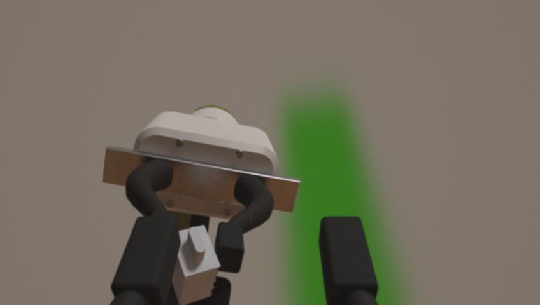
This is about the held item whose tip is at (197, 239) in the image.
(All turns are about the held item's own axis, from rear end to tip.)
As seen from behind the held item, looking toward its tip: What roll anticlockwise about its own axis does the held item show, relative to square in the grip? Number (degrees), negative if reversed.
-26
